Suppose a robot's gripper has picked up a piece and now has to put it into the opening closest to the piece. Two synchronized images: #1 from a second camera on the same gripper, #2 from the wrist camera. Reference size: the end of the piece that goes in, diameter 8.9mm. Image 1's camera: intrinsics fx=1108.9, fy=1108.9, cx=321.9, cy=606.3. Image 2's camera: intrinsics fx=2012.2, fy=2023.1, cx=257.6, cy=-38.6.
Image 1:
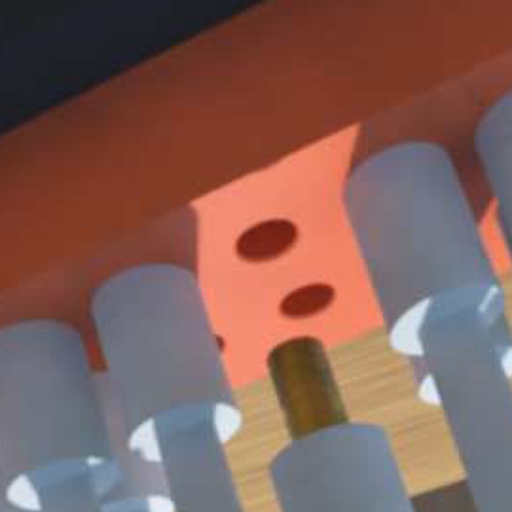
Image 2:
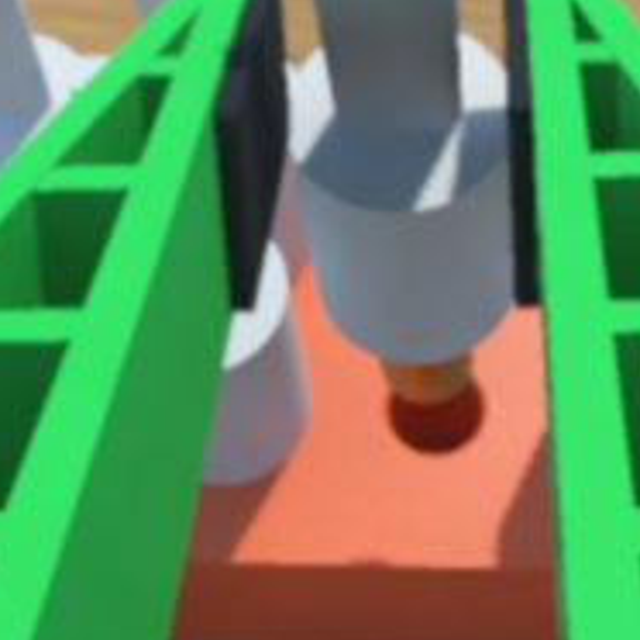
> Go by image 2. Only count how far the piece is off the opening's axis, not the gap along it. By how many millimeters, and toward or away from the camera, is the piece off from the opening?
6 mm toward the camera.
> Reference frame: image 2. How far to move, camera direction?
6 mm away from the camera.
